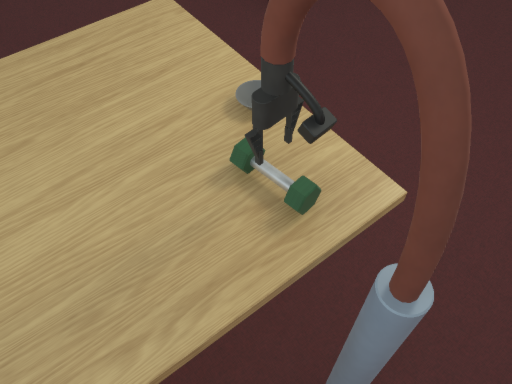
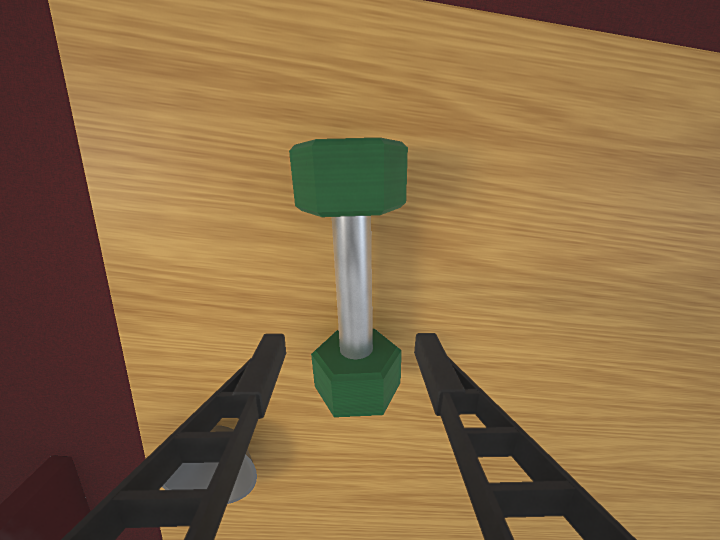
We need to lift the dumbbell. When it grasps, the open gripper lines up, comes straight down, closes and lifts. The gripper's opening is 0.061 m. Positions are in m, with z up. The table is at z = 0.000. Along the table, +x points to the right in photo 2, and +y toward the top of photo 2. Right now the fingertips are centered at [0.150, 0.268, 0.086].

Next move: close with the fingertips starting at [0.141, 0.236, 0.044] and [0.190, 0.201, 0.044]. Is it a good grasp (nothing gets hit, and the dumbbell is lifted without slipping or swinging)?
No.
